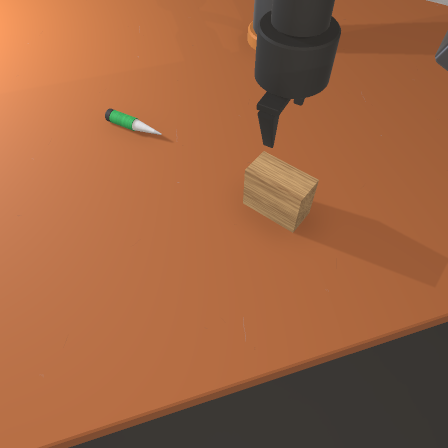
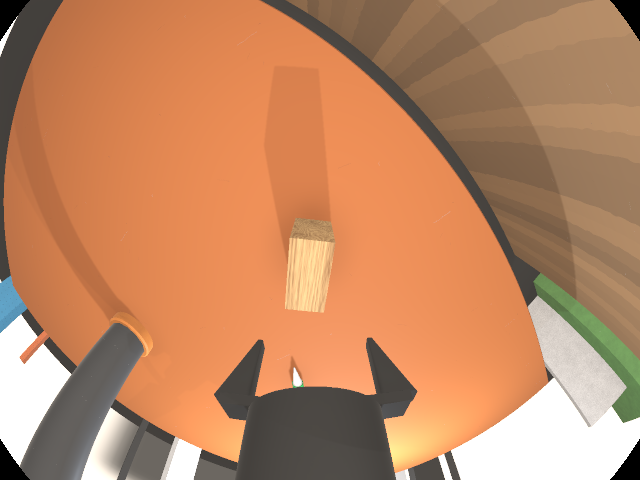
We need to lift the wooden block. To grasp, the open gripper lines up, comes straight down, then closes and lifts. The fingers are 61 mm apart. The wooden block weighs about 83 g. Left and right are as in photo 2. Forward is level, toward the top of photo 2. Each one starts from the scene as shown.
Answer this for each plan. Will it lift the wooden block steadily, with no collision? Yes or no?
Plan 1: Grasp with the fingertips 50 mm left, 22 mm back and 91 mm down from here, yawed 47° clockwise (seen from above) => No
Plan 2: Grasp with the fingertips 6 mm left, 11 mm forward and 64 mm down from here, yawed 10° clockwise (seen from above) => No
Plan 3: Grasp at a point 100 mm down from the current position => Yes
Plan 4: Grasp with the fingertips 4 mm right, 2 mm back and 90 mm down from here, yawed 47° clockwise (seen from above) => No
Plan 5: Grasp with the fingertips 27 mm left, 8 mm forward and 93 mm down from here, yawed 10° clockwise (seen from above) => No
